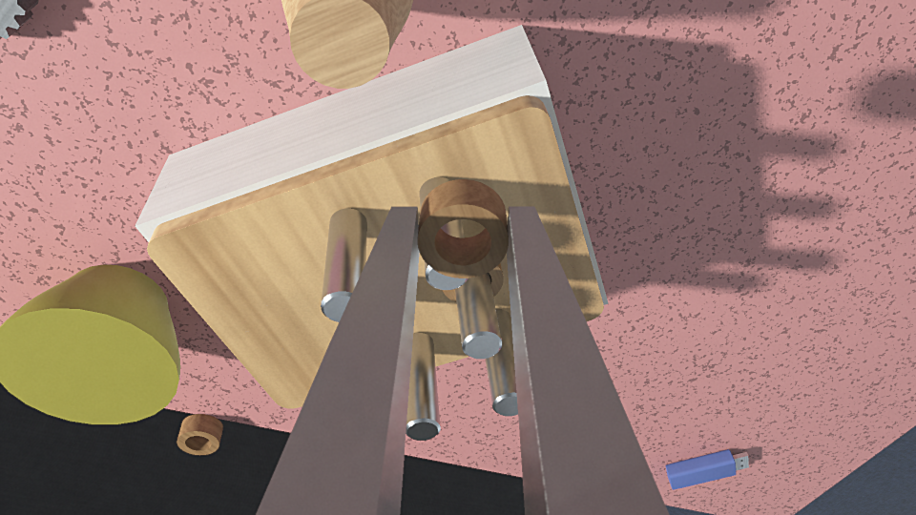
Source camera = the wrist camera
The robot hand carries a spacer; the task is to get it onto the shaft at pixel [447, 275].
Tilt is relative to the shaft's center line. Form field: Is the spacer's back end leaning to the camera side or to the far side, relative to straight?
The back end leans 3° to the camera side.
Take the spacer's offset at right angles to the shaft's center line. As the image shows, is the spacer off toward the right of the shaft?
Yes
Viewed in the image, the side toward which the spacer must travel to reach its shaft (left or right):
Left
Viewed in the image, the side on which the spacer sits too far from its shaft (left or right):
Right
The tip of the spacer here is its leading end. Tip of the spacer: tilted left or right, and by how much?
Right by 5°
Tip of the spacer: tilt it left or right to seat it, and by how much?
Left by 5°
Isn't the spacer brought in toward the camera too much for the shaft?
Yes
